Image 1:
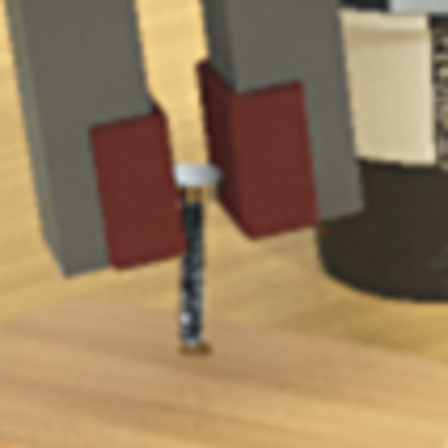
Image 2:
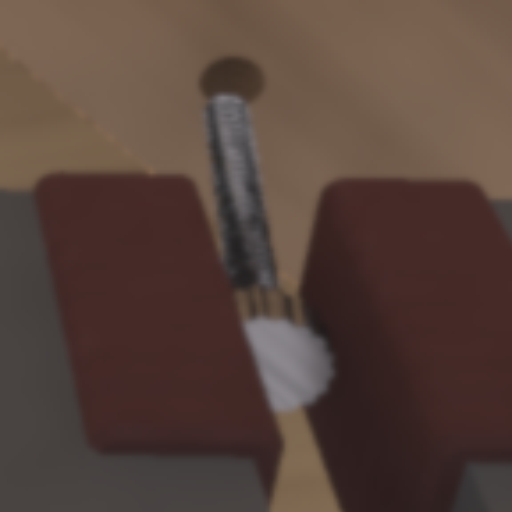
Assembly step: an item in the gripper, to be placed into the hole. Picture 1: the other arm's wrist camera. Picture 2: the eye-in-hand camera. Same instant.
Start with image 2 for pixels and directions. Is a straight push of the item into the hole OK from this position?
No. Tilt the item's rear end 3 degrees right, pivoting on its tip. Shift the item 0.8 mm right and 2.1 mm toward the camera. Then slide it straight in.
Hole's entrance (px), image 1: (195, 349)
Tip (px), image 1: (191, 339)
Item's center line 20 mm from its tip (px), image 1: (193, 183)
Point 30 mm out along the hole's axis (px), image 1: (186, 111)
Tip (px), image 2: (226, 111)
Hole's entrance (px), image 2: (232, 82)
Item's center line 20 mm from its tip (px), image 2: (262, 350)
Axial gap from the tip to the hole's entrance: 0.2 mm
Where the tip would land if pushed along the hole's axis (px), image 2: (225, 109)
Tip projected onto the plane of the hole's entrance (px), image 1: (191, 341)
